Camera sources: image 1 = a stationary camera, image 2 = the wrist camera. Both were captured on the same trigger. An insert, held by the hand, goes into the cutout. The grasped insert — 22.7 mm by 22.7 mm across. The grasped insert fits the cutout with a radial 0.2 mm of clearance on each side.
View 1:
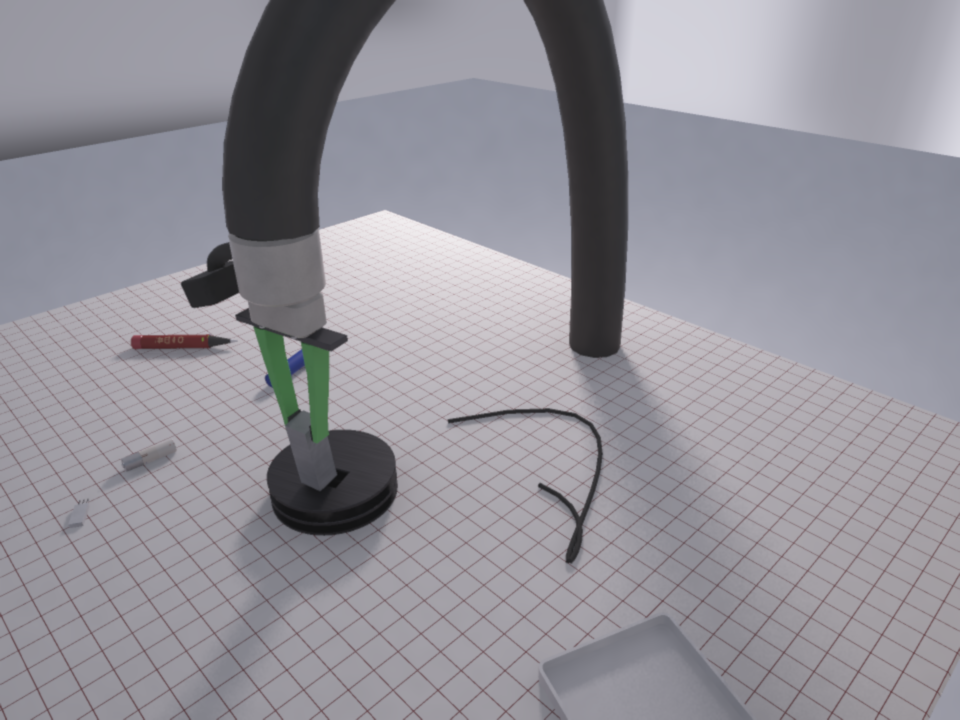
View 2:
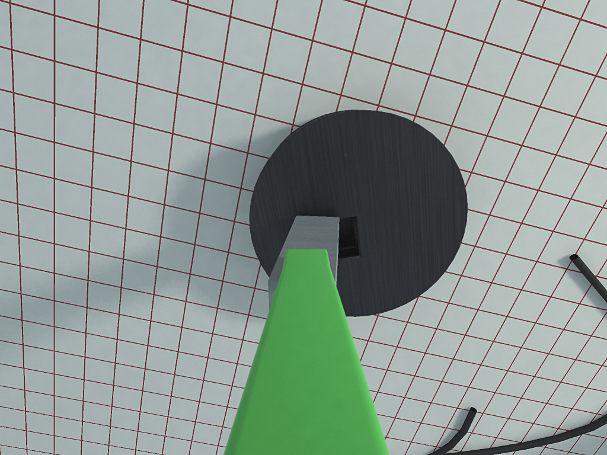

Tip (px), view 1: [319, 478]
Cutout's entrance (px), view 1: [331, 476]
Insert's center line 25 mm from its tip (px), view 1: [313, 458]
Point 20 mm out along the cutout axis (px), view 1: [328, 459]
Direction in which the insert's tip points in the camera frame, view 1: [0.05, 0.80, 0.60]
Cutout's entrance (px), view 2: [336, 240]
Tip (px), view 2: [317, 236]
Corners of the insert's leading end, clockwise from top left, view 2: [296, 215], [339, 217], [337, 256], [296, 254]
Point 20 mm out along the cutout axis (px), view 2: [340, 256]
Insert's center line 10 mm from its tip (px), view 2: [315, 243]
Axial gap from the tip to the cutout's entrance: 0.004 m
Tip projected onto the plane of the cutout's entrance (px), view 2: [317, 233]
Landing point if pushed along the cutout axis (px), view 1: [319, 481]
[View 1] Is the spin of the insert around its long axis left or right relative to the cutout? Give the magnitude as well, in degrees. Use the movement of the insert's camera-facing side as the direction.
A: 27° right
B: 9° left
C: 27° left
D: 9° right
B
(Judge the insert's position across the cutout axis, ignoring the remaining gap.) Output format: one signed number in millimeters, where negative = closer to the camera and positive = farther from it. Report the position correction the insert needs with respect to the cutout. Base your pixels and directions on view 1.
4
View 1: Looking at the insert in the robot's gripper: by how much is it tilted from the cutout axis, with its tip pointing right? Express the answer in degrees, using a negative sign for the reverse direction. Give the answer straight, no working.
4
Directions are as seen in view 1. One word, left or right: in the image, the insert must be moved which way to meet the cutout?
right
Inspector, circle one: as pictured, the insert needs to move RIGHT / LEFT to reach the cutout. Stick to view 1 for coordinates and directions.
Right
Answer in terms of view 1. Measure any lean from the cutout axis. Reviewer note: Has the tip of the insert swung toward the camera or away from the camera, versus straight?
The tip has swung 5° away from the camera.
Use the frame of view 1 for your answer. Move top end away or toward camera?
away
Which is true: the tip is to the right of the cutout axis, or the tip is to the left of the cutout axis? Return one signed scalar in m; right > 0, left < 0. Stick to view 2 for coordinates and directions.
-0.010
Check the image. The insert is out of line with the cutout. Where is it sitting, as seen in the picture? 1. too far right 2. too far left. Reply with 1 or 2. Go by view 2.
2
